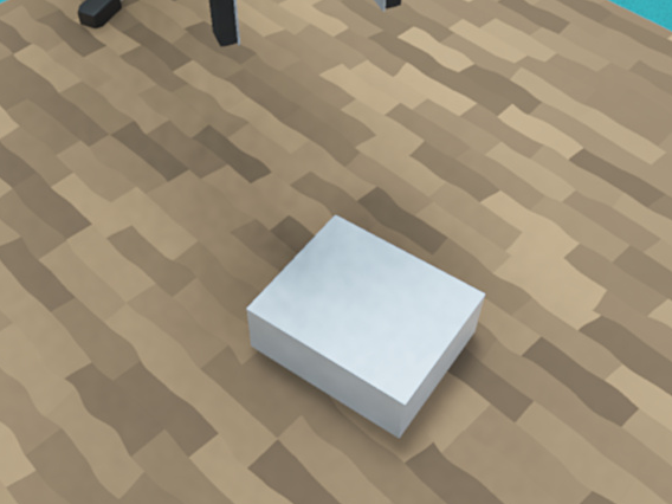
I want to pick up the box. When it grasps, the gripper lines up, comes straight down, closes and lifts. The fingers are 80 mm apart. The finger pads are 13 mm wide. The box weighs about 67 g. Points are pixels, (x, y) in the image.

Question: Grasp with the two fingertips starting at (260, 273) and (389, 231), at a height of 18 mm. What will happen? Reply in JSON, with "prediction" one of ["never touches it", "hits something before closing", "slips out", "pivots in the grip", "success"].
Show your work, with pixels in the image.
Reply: Way in: clear.
The fingers overlap it by 17 mm from their tips.
They meet a corner or a slope.
That's too steep for friction to hold.
Answer: {"prediction": "slips out"}
